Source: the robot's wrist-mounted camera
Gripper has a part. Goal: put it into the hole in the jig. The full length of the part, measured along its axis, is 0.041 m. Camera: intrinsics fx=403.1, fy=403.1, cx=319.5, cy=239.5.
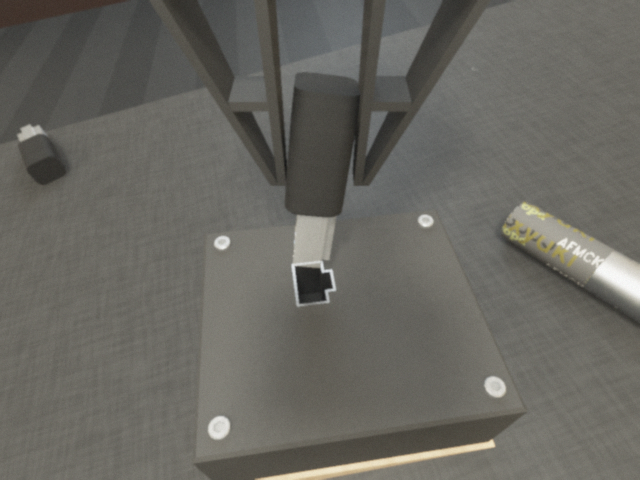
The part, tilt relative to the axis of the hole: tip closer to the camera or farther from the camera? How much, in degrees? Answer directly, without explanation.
closer, 15°
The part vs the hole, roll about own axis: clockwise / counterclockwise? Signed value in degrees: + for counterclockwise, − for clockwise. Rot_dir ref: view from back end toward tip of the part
-8
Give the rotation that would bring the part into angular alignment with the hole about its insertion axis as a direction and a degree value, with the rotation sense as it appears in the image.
anticlockwise 8 deg
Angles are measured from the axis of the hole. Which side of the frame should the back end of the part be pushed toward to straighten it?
Left
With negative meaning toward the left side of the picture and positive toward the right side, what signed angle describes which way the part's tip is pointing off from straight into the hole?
-7°
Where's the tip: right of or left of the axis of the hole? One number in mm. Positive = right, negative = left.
-0.5
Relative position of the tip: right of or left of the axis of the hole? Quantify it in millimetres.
left, 0.5 mm
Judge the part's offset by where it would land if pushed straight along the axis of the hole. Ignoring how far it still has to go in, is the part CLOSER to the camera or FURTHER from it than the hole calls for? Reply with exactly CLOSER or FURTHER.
FURTHER
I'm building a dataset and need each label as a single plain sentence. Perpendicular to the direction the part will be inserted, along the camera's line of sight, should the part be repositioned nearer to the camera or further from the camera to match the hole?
It should be repositioned nearer to the camera.
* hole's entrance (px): x=310, y=282
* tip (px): x=306, y=252
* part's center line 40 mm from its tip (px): x=326, y=88
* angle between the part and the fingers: 16°
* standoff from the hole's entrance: 9.0 mm
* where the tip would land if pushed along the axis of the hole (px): x=307, y=273
